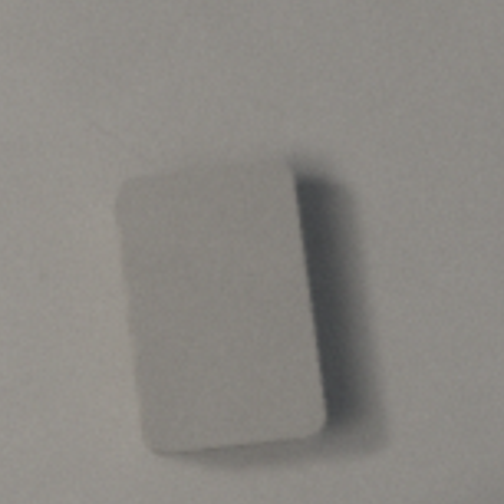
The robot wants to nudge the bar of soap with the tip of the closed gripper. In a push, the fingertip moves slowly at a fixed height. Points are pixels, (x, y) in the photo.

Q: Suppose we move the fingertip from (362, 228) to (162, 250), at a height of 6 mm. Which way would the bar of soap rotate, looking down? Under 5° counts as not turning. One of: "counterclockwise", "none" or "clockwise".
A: counterclockwise
